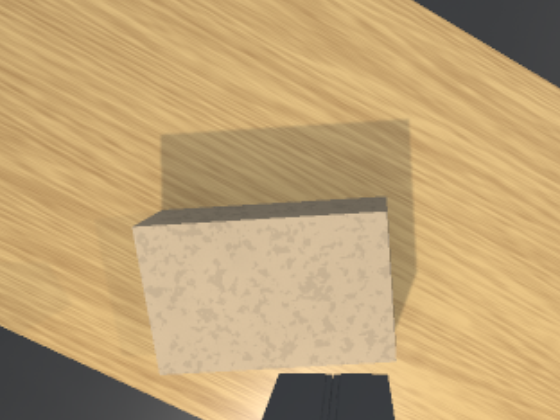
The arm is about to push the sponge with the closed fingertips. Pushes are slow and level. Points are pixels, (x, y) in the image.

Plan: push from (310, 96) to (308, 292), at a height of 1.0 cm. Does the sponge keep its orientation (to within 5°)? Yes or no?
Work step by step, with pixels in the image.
In the image, it goes mostly down.
The center of mass is at (275, 283). Projected to the push's height, it's at (277, 279).
The push's line passes right of the center of mass.
Pushing down, right of the center of mass, turns it clockwise.
Answer: No
